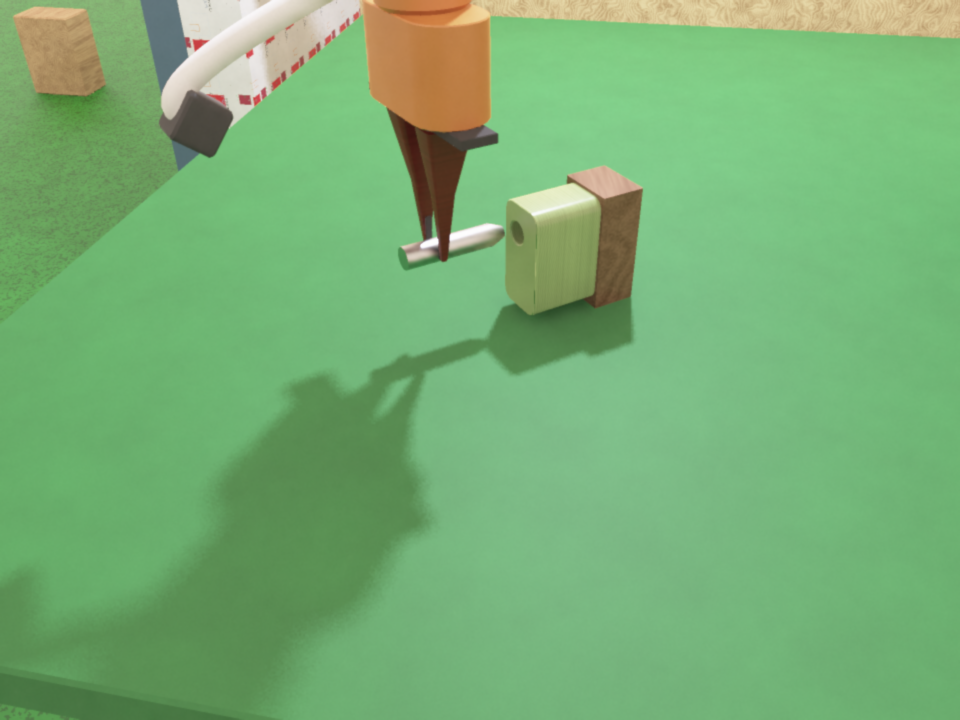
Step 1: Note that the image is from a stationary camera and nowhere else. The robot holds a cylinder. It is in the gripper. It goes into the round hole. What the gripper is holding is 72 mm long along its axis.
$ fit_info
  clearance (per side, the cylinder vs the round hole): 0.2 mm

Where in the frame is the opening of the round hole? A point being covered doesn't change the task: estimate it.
x=516, y=233
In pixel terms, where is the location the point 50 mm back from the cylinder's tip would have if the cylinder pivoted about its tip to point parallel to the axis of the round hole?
x=433, y=250
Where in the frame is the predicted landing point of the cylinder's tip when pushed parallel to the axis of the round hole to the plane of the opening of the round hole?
x=511, y=229
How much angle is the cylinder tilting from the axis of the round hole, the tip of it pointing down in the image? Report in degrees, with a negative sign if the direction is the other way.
0
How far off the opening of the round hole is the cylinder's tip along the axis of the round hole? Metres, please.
0.0074 m
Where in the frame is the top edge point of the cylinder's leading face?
x=500, y=225
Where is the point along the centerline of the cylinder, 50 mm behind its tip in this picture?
x=433, y=250
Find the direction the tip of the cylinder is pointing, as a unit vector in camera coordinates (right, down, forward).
[0.87, -0.30, 0.40]
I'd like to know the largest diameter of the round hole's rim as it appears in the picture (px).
24 px
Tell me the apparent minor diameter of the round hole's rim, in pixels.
11 px
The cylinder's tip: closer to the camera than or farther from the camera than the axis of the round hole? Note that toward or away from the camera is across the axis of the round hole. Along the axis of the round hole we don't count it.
Farther
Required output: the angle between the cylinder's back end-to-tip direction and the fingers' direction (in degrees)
90°
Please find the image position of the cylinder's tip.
x=501, y=231
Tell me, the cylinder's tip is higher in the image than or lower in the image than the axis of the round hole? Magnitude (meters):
Higher, 0.0035 m
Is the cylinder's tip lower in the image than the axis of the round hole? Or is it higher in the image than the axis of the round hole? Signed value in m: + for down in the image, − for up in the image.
-0.0035
